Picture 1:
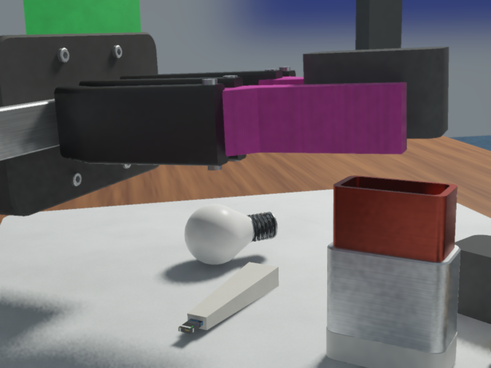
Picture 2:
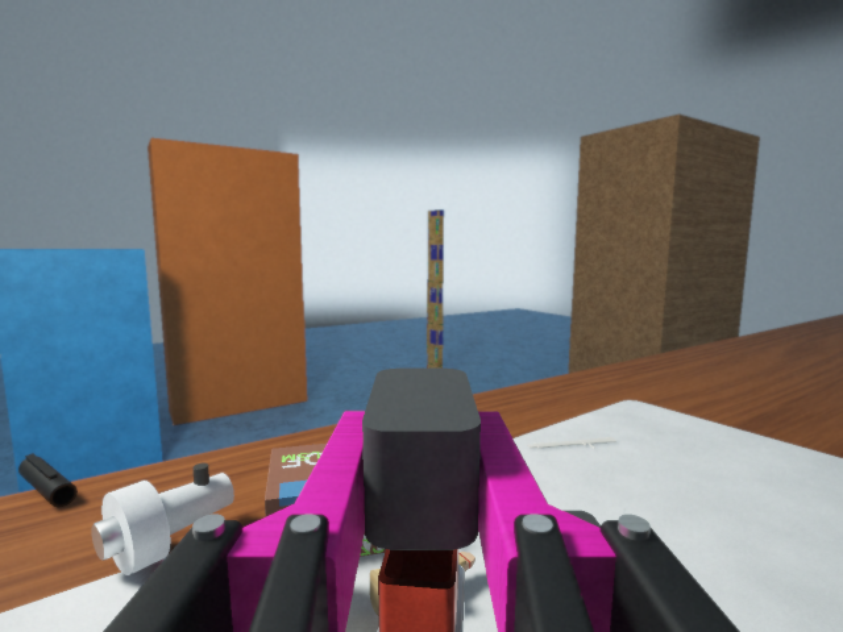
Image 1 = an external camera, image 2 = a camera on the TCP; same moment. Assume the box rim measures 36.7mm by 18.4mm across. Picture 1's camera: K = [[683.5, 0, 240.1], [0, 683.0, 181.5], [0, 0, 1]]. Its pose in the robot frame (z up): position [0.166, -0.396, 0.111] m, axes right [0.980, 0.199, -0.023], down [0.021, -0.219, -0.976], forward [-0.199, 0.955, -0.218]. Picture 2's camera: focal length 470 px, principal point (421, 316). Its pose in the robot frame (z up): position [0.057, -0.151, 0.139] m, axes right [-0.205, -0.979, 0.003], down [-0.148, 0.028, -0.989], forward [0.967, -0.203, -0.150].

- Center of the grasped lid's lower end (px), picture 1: (376, 132)
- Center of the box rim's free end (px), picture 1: (394, 185)
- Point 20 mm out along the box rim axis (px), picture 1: (396, 123)
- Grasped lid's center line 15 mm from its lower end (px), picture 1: (375, 85)
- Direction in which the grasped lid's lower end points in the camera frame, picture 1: [0.05, 0.98, 0.20]
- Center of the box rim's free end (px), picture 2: (423, 538)
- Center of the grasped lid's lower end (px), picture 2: (421, 493)
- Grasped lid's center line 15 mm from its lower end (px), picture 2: (421, 437)
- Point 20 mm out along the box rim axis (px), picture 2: (424, 468)
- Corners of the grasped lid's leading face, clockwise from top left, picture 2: (379, 453), (463, 453), (481, 550), (361, 550)
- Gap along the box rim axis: 0.017 m
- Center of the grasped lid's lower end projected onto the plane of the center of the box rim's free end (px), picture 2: (421, 553)
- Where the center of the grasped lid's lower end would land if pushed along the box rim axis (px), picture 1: (375, 183)

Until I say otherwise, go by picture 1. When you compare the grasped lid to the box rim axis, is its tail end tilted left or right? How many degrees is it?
2° left

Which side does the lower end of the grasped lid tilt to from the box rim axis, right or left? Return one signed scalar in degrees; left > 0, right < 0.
-2

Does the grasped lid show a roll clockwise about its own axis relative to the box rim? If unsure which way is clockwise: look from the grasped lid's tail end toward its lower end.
No

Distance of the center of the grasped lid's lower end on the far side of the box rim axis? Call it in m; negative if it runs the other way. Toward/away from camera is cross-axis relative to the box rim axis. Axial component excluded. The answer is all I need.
0.002

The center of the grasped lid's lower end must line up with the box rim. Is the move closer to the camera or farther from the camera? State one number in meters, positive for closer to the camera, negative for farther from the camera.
0.002

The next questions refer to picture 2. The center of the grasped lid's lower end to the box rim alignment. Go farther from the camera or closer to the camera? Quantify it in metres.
0.006 m farther

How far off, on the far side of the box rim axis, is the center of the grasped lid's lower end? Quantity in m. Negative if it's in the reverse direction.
-0.006

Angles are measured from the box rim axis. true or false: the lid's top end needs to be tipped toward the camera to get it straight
false

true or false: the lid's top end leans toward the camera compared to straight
true
